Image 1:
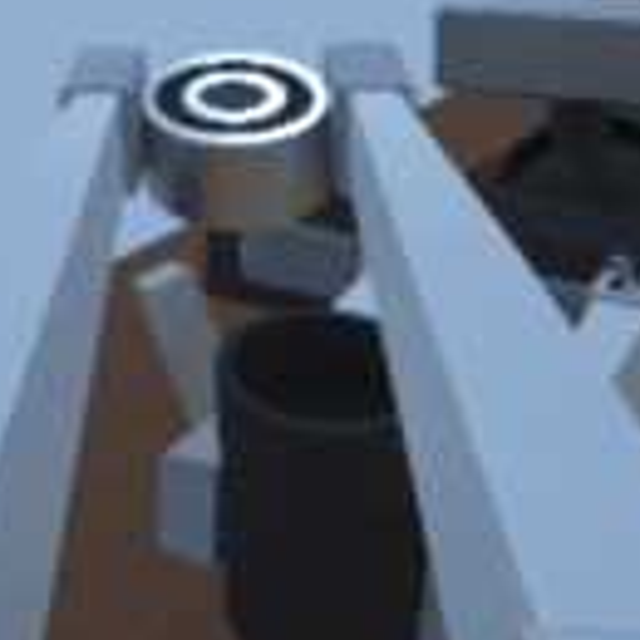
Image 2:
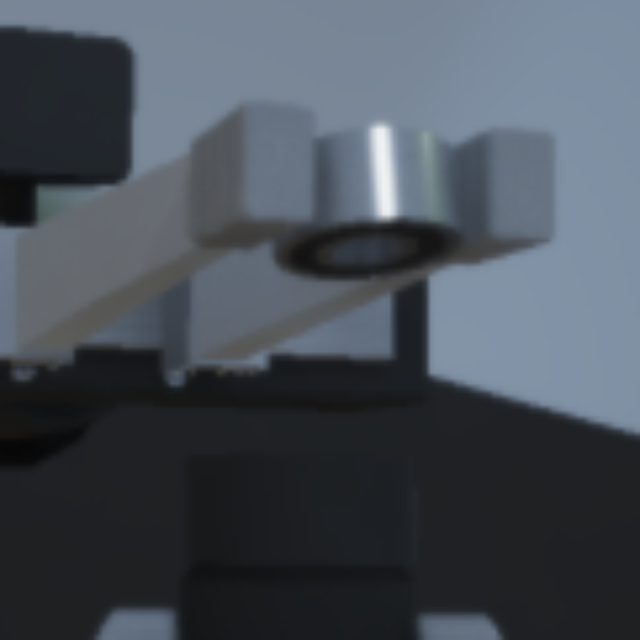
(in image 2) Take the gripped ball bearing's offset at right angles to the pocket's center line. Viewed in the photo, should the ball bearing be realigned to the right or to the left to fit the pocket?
Left
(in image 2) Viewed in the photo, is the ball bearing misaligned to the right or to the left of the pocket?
Right
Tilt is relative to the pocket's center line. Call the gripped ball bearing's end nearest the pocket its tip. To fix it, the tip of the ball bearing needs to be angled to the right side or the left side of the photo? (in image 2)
It needs to be angled to the left side.
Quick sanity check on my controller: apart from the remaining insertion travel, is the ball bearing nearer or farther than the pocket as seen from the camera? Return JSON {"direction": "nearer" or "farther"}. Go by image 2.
{"direction": "farther"}
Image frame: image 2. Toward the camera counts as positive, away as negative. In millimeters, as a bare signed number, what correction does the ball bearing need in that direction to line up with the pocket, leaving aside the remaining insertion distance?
5
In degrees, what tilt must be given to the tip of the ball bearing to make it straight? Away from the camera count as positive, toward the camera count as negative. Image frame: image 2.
+7°
